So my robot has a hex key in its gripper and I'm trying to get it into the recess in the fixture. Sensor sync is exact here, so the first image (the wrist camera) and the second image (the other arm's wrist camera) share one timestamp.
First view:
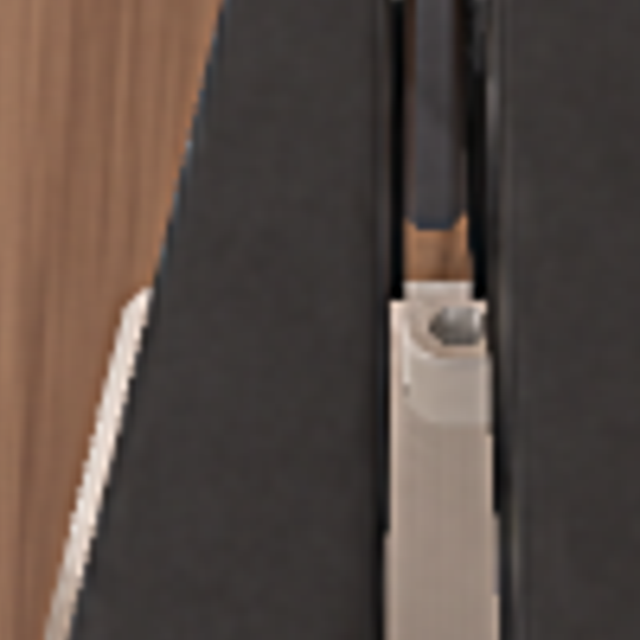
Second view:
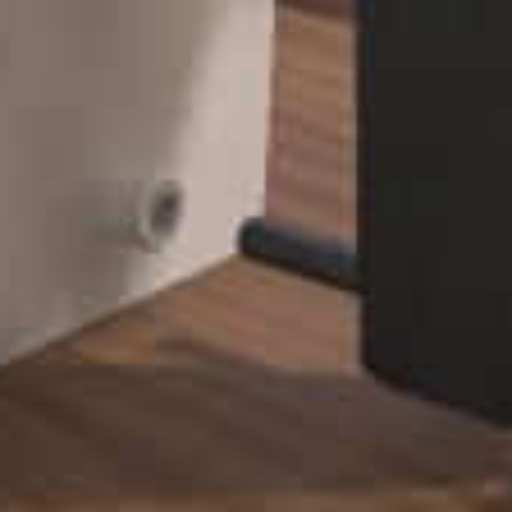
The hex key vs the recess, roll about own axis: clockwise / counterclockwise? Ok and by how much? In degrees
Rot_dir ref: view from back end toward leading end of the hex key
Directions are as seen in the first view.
Counterclockwise, 3°

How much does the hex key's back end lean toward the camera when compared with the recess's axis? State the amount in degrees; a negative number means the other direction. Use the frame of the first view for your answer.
0

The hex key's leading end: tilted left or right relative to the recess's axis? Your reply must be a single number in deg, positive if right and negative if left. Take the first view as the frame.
-2

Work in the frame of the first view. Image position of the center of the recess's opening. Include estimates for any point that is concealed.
[460, 326]

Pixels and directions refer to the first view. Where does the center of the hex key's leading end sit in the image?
[433, 214]

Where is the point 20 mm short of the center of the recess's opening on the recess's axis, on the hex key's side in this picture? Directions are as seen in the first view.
[449, 69]

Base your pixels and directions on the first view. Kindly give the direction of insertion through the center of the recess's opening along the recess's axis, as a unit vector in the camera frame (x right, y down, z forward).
[0.04, 0.88, 0.47]

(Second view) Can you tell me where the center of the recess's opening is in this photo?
[164, 214]

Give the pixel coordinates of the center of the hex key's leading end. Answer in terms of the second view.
[247, 235]

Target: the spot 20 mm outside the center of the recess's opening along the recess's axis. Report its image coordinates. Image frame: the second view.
[336, 268]

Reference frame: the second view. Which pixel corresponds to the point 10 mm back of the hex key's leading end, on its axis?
[331, 263]

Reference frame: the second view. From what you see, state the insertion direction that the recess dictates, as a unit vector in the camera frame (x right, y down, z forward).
[-0.72, -0.27, 0.64]

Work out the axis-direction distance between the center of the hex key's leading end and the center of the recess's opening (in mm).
9 mm

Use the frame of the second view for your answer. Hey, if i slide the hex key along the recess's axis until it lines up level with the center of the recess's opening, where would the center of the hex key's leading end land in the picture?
[173, 212]

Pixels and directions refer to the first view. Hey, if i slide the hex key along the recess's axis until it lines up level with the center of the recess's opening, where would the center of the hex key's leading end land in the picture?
[438, 324]
